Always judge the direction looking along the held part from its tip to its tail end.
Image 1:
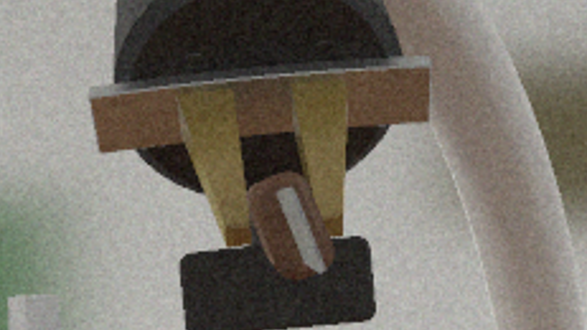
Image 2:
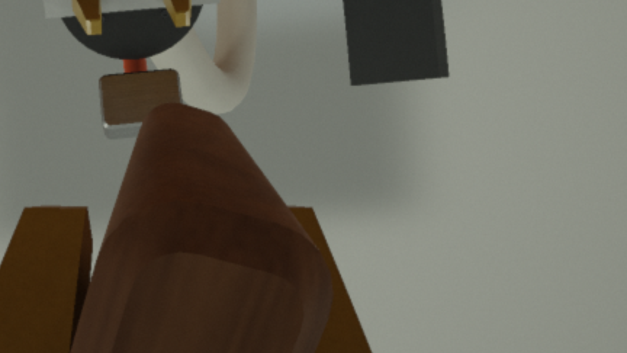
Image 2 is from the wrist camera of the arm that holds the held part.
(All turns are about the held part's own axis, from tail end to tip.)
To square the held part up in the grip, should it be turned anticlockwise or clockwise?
Clockwise
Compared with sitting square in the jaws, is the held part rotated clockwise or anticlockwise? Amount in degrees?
Anticlockwise, 16°
